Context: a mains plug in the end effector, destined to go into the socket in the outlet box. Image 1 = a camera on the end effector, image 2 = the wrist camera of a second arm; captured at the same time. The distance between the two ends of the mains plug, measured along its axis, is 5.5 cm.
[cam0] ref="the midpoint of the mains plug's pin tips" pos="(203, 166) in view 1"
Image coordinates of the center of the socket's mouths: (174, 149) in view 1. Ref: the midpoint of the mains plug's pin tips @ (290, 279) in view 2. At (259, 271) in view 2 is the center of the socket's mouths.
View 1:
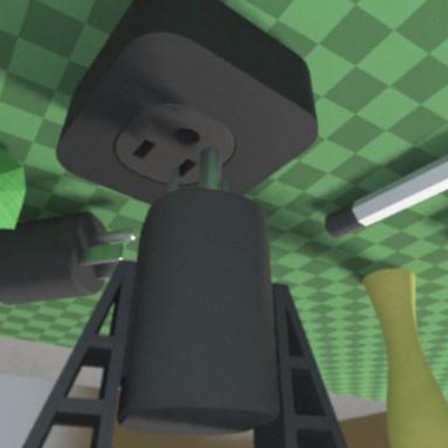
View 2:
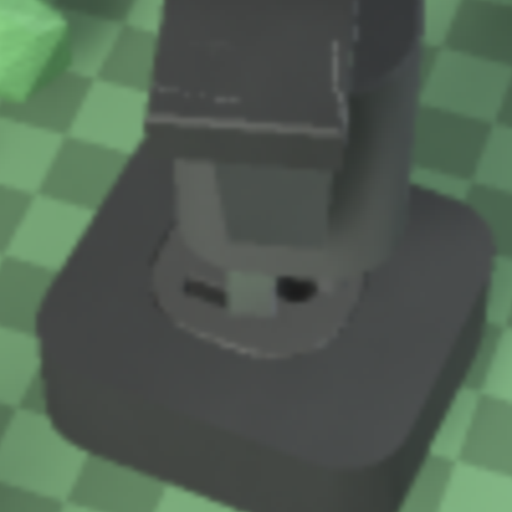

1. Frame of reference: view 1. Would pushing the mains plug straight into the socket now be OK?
No. Twist the mains plug 19 degrees clockwise, as seen from its rear end. Shift the mains plug 7.7 mm left and 3.6 mm away from the camera. Then slide it straight in.
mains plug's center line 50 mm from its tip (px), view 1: (196, 388)
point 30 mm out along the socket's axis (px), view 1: (163, 253)
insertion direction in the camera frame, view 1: [0.01, -0.80, 0.60]
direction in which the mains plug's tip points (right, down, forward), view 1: [0.00, -0.80, 0.60]
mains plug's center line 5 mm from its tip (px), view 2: (291, 258)
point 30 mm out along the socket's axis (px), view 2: (260, 137)
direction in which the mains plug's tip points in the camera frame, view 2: [0.00, 0.53, 0.85]
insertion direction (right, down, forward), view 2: [-0.01, 0.54, 0.84]
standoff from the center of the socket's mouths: 7.7 mm
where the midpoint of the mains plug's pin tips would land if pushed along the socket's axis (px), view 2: (289, 311)
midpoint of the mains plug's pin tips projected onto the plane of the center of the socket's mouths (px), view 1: (204, 142)
